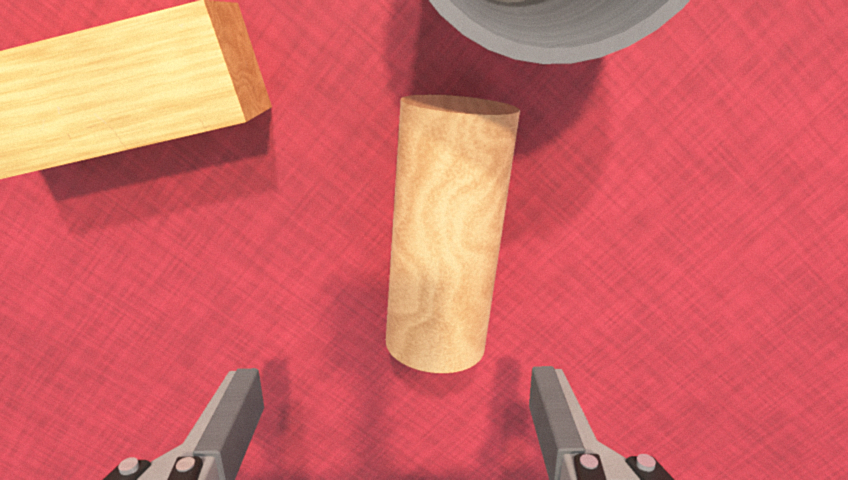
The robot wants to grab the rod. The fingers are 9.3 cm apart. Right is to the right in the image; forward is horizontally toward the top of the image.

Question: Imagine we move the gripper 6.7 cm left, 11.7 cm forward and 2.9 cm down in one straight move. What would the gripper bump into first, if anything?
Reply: The rod

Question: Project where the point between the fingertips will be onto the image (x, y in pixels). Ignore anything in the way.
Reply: (177, 24)
